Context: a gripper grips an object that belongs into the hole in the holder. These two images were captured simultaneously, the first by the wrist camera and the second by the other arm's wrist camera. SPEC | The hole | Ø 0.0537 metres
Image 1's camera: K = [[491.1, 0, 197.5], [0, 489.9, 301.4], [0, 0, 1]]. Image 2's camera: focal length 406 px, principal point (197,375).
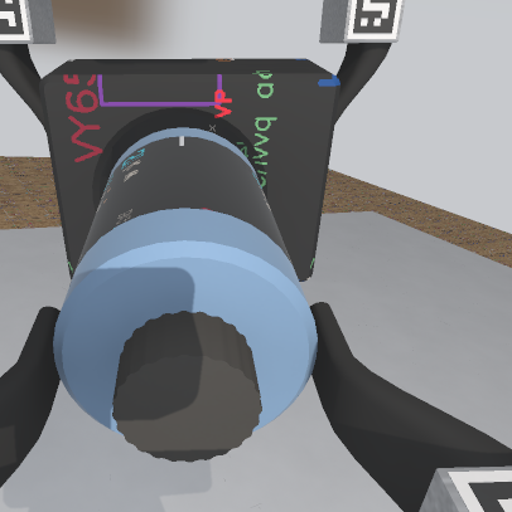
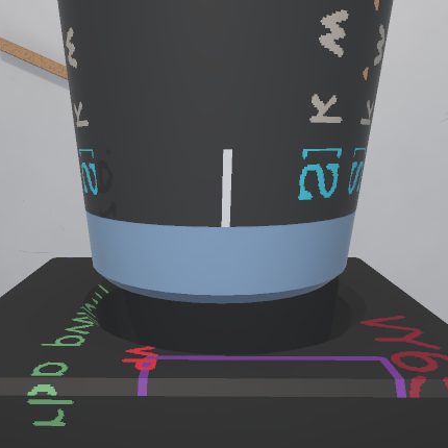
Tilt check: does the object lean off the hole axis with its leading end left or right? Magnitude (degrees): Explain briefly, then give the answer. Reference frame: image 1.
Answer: Leading end at (183,205)
50 mm back along its center line: (185,286)
If it were straight, that would be at (185,286)
The difference has a component of 0.1 px right
At about 4.25 px/mm, that's 0.1 / 4.25 = 0.0 mm
Its back end leans asin(0.0 / 50) = 0° that way
Answer: 0°
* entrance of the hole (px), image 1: (180,199)
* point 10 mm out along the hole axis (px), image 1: (180,210)
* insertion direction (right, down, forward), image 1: [-0.03, -0.54, 0.84]
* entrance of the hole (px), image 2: (222,293)
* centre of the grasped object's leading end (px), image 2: (217,265)
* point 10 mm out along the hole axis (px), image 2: (223,245)
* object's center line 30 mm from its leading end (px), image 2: (221,87)
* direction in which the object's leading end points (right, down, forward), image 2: [0.00, 0.87, 0.50]
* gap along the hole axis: 6.0 mm
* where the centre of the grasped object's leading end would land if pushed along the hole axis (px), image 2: (217,293)
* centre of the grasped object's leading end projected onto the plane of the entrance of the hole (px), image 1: (183,198)
